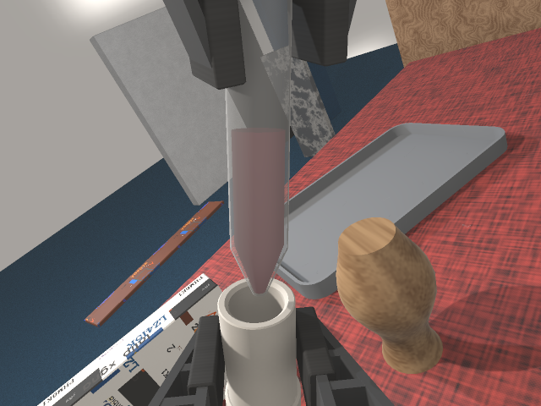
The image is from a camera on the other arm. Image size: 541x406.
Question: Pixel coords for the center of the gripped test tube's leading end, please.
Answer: [259, 293]
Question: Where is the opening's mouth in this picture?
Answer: [256, 299]
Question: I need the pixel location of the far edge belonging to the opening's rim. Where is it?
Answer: [255, 282]
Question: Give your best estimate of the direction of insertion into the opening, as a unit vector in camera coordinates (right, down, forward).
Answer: [0.04, 0.90, 0.43]
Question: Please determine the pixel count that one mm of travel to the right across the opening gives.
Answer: 3.1
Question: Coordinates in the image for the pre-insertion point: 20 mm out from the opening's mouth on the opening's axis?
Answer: [252, 246]
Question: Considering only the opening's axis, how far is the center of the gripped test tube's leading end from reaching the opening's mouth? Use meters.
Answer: 0.0046 m
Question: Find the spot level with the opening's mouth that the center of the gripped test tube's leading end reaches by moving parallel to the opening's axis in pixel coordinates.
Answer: [260, 304]
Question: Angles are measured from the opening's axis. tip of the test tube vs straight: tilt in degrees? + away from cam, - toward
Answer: -9°
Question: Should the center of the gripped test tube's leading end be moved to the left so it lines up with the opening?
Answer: Yes
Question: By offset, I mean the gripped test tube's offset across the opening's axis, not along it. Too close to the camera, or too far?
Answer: Too close.
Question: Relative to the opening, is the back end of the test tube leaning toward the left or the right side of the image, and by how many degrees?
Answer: Toward the right side, 3 degrees
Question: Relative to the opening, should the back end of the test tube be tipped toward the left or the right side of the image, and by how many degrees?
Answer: Toward the left side, 3 degrees
